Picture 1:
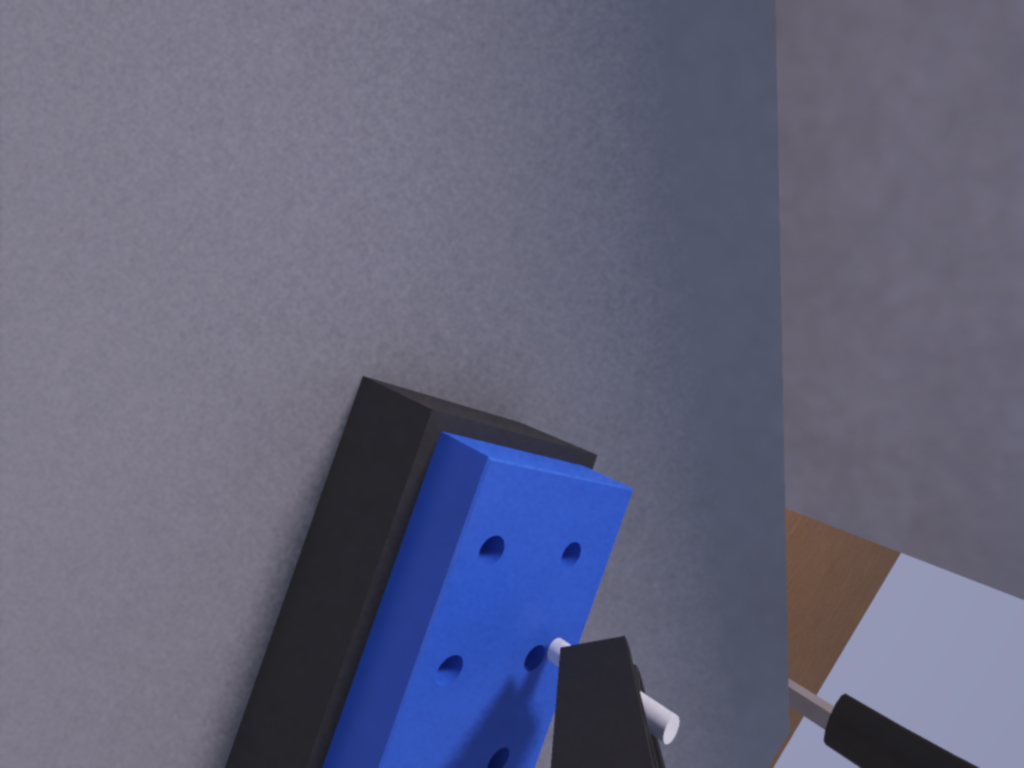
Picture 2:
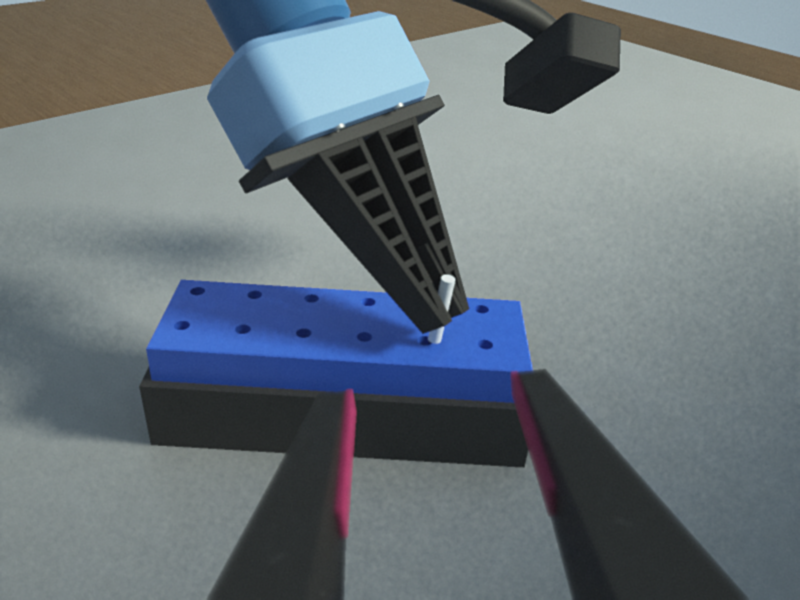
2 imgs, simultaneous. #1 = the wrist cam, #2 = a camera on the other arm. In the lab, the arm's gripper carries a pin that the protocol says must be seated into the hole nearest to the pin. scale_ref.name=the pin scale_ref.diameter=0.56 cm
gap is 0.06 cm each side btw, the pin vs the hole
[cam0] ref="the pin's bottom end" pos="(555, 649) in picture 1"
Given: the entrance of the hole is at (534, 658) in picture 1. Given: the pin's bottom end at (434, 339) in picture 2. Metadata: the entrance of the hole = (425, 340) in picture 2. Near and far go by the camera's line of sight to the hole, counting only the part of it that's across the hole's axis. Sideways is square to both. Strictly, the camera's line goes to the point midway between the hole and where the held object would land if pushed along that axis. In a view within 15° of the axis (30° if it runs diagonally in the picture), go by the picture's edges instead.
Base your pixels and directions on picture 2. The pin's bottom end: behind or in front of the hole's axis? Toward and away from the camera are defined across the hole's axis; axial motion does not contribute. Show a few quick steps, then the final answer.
Picture 2: tip at (434, 339), hole at (425, 340)
Picture 1: tip at (555, 649), hole at (534, 658)
Let g be the gap along the axis, d the offset away from picture 2's camera, and s the offset to the right in picture 2
s ≈ 4.0 mm
In picture 2 it looks 0.9 mm out along the axis: 0.79 g + 0.62 d = 0.9
In picture 1 it looks 2.7 mm out along the axis: 0.84 g - 0.48 d - 0.23 s = 2.7
Solving: g = 3.0 mm, d = -2.3 mm
Final answer: In front

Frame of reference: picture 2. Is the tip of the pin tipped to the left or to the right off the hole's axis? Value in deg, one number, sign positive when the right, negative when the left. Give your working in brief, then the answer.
Tip at (434, 339)
30 mm back along its center line: (447, 282)
If it were straight, that would be at (440, 281)
The difference has a component of 7.0 px to the right
At about 2.45 px/mm, that's 7.0 / 2.45 = 2.9 mm
Its back end leans asin(2.9 / 30) = 6° that way, so its tip points to the left
Final answer: -6
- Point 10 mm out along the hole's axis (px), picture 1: (563, 684)
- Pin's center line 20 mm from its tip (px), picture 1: (622, 696)
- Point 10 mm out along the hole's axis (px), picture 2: (426, 322)
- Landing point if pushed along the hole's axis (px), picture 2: (433, 344)
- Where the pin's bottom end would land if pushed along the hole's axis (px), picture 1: (547, 642)

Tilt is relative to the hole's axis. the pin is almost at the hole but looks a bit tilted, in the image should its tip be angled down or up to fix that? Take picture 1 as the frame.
its tip should be angled up.

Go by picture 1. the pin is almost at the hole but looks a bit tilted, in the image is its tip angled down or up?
its tip is angled down.

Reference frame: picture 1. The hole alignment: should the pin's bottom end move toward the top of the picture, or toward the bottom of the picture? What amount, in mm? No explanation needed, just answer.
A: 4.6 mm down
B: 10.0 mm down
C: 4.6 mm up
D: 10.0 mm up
A
